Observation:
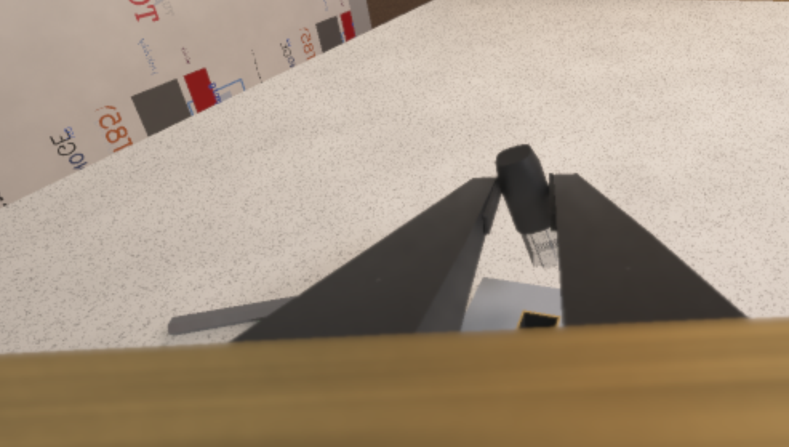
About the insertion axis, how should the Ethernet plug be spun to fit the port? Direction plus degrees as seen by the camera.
CW 15°

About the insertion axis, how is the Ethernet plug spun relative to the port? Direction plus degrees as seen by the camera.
CCW 15°

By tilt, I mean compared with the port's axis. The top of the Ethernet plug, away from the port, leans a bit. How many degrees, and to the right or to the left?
15° to the left

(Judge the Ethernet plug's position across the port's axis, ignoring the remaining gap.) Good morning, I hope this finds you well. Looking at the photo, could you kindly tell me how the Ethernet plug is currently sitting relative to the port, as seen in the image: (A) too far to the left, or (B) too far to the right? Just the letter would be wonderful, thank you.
B

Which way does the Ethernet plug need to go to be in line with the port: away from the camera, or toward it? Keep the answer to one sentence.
It needs to go toward the camera.

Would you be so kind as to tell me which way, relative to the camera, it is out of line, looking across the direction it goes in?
Away from the camera

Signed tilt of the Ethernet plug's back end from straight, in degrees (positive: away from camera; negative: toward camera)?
+5°

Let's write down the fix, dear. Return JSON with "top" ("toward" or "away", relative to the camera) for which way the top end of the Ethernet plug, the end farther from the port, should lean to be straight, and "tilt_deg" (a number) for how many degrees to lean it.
{"top": "toward", "tilt_deg": 5}

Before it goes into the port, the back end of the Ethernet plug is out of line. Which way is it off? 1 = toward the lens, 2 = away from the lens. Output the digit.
2
